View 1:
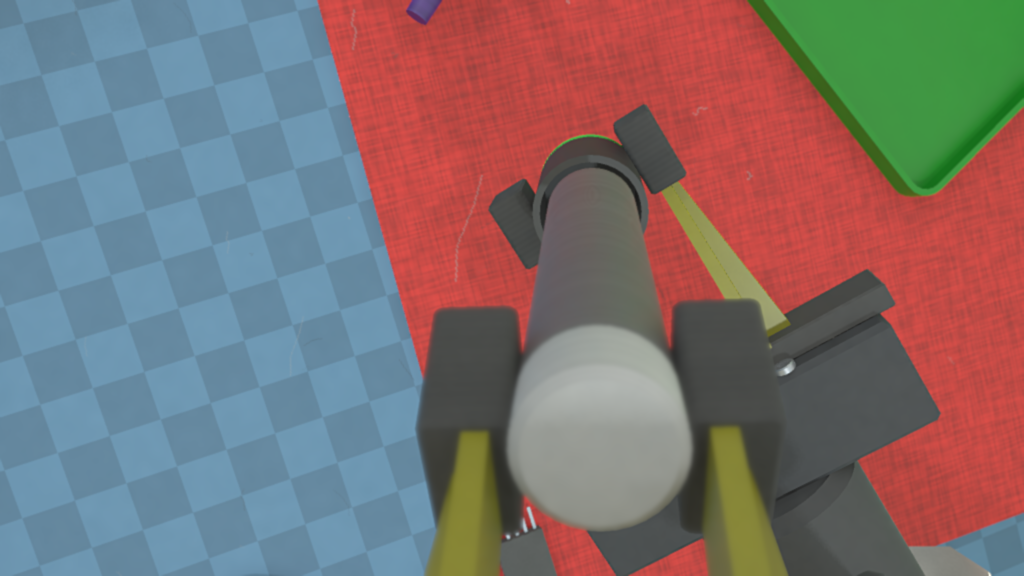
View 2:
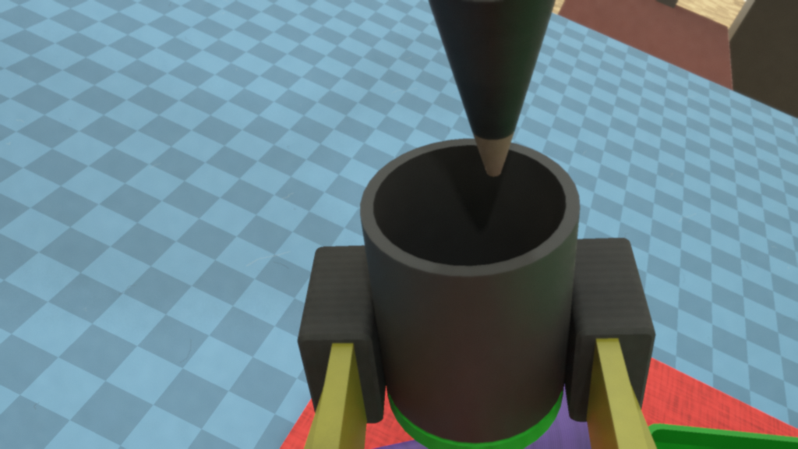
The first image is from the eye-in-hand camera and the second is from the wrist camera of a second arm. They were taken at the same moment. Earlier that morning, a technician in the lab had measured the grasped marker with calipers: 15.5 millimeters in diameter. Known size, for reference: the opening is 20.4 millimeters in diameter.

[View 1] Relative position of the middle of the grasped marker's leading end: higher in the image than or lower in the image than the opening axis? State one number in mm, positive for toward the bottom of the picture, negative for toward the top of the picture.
-5.4
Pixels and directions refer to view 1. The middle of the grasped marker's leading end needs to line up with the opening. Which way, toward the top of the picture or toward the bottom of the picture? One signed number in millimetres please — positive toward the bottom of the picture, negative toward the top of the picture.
+5.4
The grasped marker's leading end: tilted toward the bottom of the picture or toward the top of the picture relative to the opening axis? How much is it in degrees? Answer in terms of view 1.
Up, 0.4 degrees
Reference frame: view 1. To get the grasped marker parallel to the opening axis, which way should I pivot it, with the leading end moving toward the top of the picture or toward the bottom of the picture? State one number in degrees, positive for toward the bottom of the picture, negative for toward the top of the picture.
+0.4
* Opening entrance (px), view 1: (590, 212)
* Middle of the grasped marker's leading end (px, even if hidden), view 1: (591, 186)
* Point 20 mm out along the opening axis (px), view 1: (591, 235)
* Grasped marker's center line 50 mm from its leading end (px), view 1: (592, 249)
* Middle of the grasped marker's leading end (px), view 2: (493, 172)
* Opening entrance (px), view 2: (468, 199)
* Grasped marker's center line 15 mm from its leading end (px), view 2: (492, 49)
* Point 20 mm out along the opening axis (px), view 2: (462, 25)
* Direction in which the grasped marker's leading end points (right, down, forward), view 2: [0.09, 0.75, 0.66]
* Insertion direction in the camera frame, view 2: [0.08, 0.75, 0.65]
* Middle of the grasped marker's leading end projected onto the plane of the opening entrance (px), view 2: (493, 173)
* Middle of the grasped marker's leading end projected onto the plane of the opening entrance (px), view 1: (591, 186)
